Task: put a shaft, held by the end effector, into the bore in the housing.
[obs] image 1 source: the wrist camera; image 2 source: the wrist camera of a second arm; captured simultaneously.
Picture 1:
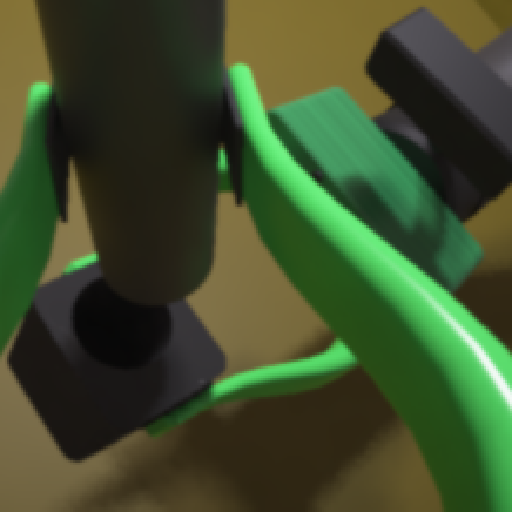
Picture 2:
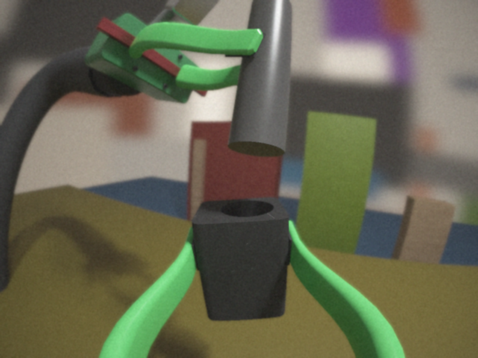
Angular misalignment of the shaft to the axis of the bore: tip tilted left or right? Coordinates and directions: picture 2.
Left
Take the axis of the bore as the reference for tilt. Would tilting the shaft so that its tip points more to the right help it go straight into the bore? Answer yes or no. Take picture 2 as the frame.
yes
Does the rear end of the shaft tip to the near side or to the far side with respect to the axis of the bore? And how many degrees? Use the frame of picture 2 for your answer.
Far side, 17°
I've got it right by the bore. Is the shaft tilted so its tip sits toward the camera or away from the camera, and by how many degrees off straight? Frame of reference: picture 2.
Tip toward the camera, 17°
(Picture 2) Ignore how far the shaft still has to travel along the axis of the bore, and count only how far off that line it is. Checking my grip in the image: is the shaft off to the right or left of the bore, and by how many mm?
Right, 6 mm
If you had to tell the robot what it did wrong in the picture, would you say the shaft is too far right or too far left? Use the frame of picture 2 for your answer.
I'd say it's too far right.
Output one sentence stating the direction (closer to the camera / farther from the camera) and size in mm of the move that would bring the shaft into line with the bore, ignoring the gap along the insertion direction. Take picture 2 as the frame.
Move it 4 mm farther from the camera.
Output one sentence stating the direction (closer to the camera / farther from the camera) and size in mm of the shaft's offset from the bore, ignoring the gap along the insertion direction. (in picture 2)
The shaft is 4 mm closer to the camera.
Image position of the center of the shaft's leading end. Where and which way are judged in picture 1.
(156, 252)
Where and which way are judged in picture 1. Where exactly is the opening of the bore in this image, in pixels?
(122, 320)
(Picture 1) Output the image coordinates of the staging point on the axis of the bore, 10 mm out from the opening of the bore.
(133, 307)
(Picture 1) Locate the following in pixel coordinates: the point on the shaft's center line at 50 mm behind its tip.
(143, 121)
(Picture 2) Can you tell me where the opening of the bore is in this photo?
(247, 207)
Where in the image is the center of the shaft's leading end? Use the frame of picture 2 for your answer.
(256, 150)
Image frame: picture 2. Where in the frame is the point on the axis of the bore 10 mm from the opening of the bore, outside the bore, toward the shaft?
(246, 188)
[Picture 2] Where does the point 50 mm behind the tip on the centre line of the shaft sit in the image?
(266, 62)
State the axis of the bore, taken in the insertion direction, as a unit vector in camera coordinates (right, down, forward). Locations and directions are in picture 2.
[0.06, 0.98, 0.21]
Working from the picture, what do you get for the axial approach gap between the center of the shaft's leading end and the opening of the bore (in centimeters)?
2.9 cm
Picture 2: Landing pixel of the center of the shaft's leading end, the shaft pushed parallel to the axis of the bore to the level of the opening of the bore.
(258, 209)
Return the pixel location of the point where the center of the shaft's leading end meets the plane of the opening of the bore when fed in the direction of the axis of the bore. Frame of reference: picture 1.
(123, 297)
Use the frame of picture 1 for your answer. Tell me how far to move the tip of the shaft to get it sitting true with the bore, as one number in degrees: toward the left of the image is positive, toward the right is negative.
19°
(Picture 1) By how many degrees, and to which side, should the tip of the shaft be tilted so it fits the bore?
19° to the left
